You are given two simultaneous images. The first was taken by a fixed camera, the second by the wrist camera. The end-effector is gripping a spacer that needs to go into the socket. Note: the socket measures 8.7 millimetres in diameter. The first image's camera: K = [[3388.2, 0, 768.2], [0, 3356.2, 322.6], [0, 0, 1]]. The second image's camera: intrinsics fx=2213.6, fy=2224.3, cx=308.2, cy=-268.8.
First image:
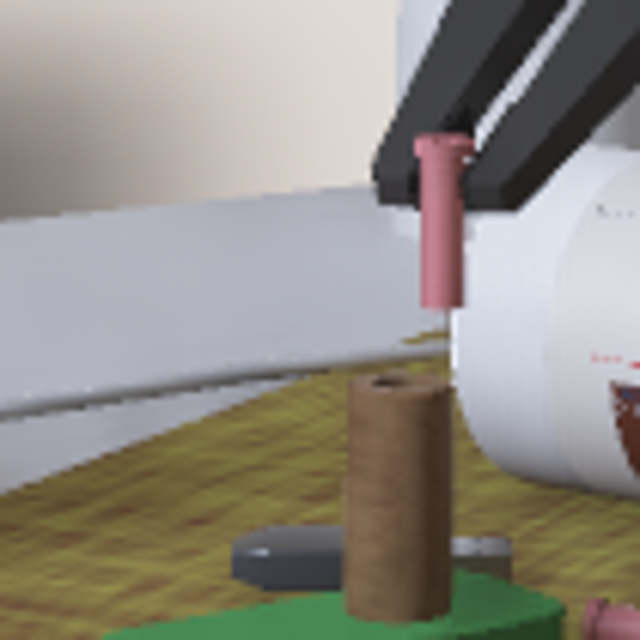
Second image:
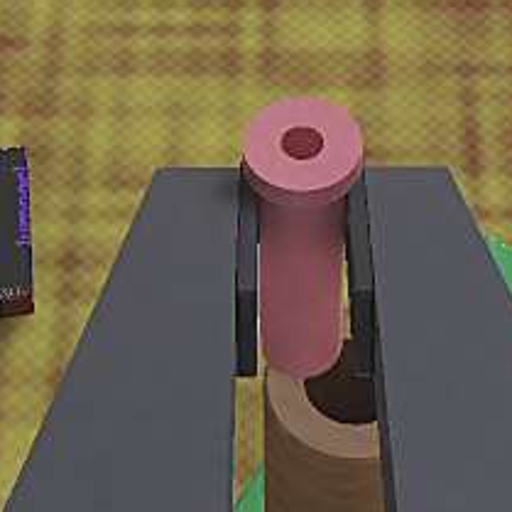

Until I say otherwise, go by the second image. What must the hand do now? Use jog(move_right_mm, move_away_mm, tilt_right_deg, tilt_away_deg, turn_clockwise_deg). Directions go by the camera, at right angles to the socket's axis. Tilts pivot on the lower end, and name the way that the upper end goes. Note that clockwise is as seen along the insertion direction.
jog(4.5, 4.2, 0, 0, 0)
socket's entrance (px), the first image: (400, 382)
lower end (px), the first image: (442, 306)
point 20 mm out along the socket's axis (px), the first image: (401, 247)
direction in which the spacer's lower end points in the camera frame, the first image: [-0.03, 0.98, 0.18]
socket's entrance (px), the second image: (354, 380)
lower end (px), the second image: (301, 343)
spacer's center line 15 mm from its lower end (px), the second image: (301, 225)
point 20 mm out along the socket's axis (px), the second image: (358, 232)
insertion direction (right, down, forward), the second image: [-0.01, 0.78, 0.63]
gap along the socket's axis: 11.1 mm
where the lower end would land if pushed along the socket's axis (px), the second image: (300, 422)
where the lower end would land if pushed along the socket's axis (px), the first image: (441, 380)
